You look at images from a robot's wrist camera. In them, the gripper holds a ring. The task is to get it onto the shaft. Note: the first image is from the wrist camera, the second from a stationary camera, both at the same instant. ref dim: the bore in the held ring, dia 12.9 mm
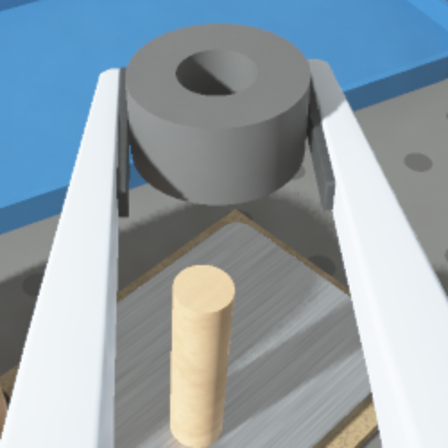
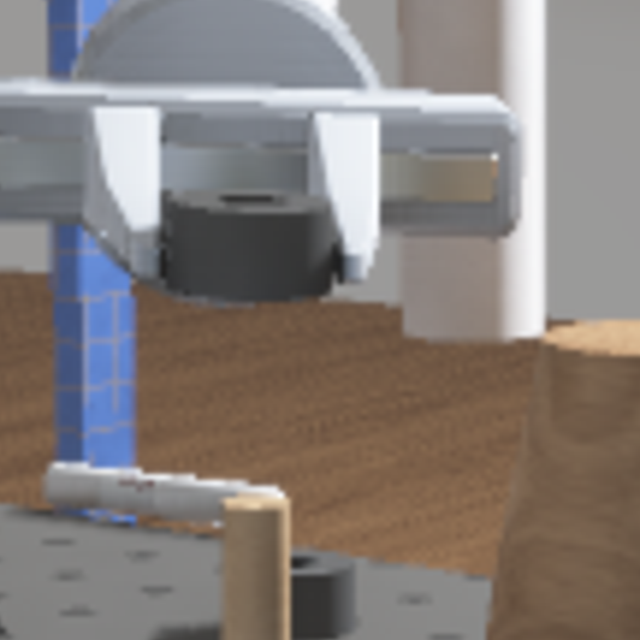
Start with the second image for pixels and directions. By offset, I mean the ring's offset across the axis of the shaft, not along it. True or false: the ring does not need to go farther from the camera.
True
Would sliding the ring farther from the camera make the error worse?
Yes
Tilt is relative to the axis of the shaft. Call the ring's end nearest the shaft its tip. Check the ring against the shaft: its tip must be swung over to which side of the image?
Right
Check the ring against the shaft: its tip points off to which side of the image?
Left
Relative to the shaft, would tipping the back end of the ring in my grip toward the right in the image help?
No
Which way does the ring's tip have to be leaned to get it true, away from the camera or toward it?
Toward
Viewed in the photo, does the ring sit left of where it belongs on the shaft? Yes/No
Yes
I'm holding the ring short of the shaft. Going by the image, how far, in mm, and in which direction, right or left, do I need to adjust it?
1 mm, right
